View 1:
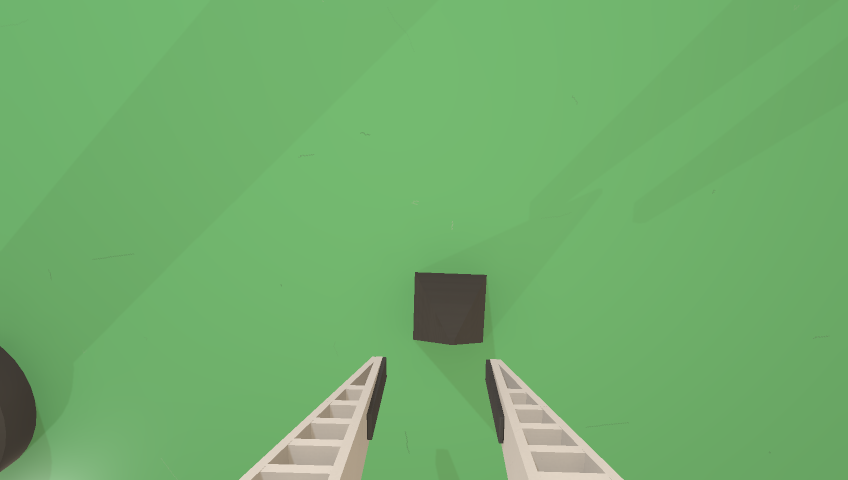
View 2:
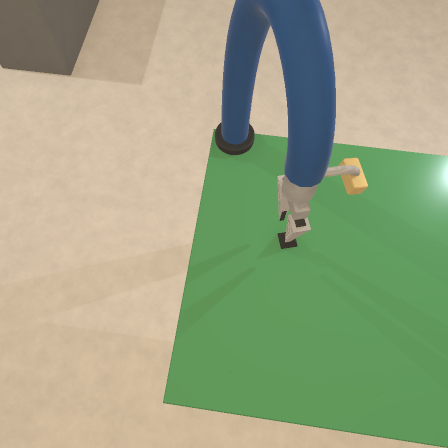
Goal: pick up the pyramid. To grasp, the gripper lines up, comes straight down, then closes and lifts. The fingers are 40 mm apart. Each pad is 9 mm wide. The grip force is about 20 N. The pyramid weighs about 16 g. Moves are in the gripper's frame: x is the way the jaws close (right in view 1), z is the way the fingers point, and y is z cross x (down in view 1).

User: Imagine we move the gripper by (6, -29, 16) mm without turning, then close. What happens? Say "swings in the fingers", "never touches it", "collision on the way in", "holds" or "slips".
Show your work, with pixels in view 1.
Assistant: Open fingertips: (403, 288) and (497, 289)
Their height above the table: 27 mm
Way in: clear.
Between the pads: nothing. They close 6 mm to the side of it.
Answer: never touches it

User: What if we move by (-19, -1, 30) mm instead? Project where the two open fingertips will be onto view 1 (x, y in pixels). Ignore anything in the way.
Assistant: (353, 335) and (438, 337)

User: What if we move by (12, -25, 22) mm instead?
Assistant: (419, 293) and (509, 294)

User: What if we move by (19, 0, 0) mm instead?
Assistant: (432, 368) and (531, 370)
